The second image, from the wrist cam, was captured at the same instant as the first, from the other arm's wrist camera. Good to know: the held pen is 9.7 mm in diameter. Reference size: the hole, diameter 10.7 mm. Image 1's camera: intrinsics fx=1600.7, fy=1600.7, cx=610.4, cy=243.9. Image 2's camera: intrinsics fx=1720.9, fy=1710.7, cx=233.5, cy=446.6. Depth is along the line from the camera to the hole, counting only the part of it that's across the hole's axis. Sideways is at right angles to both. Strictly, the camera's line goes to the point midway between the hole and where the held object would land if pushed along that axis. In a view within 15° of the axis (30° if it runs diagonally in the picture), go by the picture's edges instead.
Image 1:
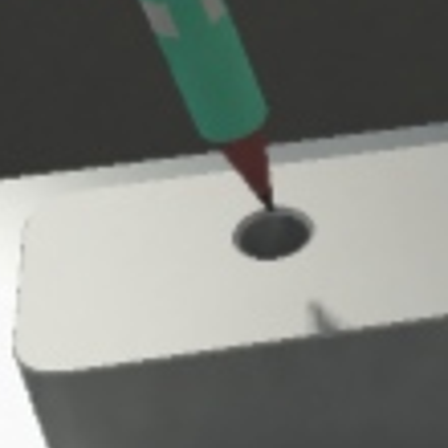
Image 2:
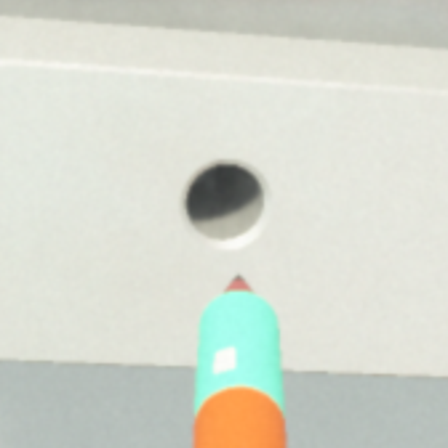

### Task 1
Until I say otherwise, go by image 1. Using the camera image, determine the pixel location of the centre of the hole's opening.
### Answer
[273, 232]
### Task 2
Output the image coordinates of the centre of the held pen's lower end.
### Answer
[271, 210]
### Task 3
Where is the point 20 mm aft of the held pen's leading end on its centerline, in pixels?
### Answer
[227, 107]
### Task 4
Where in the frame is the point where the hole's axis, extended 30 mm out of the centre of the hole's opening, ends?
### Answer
[243, 72]
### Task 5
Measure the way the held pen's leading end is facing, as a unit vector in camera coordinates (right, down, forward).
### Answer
[0.15, 0.69, 0.71]
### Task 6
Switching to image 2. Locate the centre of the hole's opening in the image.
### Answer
[226, 204]
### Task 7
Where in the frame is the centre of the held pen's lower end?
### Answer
[238, 278]
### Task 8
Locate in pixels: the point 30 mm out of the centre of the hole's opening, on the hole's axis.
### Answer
[265, 272]
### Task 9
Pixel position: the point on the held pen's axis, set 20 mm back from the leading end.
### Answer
[239, 334]
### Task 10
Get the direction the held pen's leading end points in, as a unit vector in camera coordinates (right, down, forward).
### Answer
[0.00, -0.43, 0.90]
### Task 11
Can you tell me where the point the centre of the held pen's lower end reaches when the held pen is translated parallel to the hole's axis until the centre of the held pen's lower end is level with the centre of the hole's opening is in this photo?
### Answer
[226, 255]
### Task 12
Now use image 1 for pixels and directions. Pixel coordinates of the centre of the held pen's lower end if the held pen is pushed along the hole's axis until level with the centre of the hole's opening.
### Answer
[281, 262]
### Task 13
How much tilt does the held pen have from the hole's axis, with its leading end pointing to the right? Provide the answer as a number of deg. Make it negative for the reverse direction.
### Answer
+9
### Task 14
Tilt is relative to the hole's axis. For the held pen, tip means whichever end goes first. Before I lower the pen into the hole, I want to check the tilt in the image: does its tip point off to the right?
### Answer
Yes
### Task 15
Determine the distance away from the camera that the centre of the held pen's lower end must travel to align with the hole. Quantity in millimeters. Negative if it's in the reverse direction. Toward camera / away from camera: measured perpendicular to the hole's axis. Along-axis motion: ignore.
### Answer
+7.1
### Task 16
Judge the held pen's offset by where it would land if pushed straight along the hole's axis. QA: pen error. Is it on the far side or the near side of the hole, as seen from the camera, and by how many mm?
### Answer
Near side, 7.1 mm
